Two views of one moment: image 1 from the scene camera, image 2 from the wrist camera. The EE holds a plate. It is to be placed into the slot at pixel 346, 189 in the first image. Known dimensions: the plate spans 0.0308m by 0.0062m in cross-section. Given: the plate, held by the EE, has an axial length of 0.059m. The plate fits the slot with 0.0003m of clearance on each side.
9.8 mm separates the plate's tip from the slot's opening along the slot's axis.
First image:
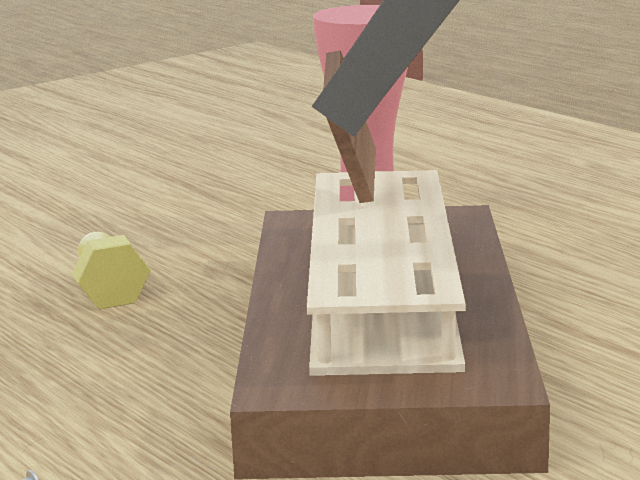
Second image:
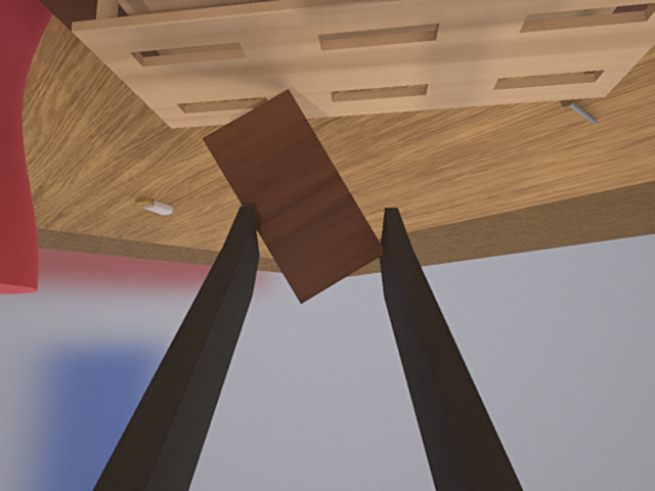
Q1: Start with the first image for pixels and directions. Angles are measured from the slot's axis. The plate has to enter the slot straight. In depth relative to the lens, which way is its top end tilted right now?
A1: Toward the lens
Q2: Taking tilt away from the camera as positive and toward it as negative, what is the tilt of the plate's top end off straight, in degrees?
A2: -29.2°
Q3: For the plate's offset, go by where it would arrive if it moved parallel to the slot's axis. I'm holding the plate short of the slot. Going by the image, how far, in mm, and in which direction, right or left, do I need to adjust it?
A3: 9.4 mm, left
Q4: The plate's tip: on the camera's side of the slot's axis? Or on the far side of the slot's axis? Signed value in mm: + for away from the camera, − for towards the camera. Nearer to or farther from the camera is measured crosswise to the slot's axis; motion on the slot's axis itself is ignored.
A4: -11.2
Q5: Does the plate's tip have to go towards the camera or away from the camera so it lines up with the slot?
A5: Away
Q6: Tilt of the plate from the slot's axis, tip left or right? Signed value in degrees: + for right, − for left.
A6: +13.6
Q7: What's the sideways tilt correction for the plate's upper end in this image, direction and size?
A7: Right, 13.6°
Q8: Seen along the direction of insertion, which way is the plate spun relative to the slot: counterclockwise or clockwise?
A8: It's spun clockwise.
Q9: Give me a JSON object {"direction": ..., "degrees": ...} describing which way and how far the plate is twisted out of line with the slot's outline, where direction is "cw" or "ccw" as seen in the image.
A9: {"direction": "cw", "degrees": 7.0}
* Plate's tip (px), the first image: (368, 175)
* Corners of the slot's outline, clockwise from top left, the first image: (339, 179), (354, 178), (354, 201), (338, 201)
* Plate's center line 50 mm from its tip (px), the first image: (337, 94)
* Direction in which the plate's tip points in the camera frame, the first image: [0.27, 0.62, 0.73]
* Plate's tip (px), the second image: (246, 116)
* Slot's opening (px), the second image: (224, 105)
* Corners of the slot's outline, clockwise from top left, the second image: (176, 103), (266, 96), (271, 106), (184, 113)
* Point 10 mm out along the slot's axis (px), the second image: (223, 132)
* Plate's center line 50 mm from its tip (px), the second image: (327, 252)
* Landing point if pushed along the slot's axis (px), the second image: (247, 88)
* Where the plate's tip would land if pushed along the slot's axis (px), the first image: (368, 197)
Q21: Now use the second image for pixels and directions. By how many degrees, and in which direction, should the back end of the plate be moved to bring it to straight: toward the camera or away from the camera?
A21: 4.3°, toward the camera
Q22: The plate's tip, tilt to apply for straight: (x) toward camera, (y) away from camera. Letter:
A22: y
